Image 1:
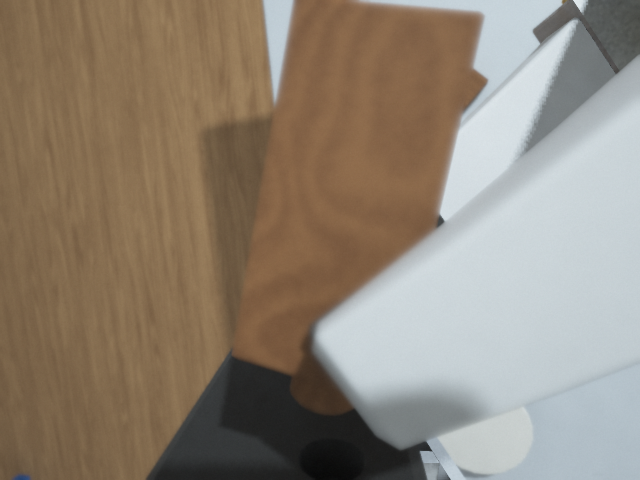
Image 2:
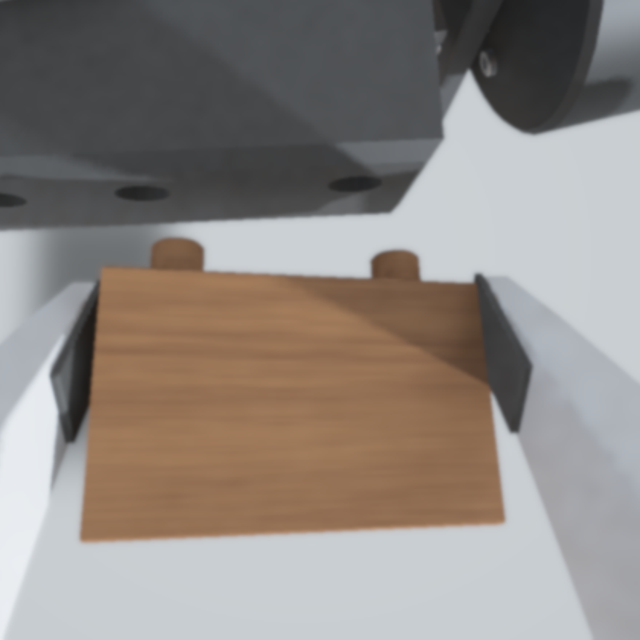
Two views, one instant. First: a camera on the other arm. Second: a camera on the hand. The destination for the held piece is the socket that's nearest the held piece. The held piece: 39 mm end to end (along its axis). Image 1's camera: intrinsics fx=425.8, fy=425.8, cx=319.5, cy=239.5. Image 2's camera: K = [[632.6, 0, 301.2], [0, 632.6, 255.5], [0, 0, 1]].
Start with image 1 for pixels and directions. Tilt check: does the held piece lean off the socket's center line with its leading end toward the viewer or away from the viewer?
toward
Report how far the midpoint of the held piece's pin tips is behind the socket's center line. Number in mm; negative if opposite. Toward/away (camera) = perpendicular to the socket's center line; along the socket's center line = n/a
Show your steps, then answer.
Image 1: leading end at [349, 350], socket at [335, 394]
Image 2: leading end at [290, 250], socket at [249, 189]
Let g be the gap along the axis, d the offset away from image 1's camera, and s the offset to the right in image 1
s ≈ 2.0 mm
In image 1 it looks 6.3 mm out along the axis: 0.88 g + 0.48 d - 0.01 s = 6.3
In image 2 it looks 5.8 mm across the axis (right is positive): -1.0 d - 0.04 s = 5.8
Solving: g = 10.4 mm, d = -5.9 mm
So: -5.9
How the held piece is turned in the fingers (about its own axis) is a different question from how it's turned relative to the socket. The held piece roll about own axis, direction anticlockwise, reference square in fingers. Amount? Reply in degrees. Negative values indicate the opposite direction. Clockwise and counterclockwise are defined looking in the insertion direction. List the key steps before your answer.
Across its leading end, its midline runs from [326, 343] to [373, 357]
Square in the fingers, that would run from [325, 345] to [374, 355]
So it's rolled about 12° clockwise
So: -12
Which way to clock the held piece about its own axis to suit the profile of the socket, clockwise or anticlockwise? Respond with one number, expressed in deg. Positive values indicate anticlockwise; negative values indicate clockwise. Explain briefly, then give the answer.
Across its leading end, its midline runs from [326, 343] to [373, 357]
Matched to the socket, that would run from [325, 345] to [374, 355]
So it's rolled about 12° clockwise
So: 12
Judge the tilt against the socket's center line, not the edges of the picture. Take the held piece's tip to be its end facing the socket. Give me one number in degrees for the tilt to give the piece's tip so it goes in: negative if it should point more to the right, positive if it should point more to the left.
-9°
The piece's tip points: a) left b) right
a
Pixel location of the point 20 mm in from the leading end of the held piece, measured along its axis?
[377, 220]
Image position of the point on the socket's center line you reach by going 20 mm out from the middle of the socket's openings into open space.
[340, 278]
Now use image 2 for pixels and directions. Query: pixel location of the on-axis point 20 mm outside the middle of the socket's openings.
[254, 317]
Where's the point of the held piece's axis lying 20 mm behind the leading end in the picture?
[292, 384]
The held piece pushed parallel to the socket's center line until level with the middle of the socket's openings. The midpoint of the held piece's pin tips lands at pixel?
[287, 184]
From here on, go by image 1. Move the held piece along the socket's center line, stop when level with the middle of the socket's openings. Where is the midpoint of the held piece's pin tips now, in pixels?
[346, 414]
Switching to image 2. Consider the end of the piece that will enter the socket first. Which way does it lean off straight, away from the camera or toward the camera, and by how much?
Away from the camera, 9°
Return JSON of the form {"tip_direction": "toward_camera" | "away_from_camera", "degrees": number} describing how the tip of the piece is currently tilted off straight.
{"tip_direction": "away_from_camera", "degrees": 9}
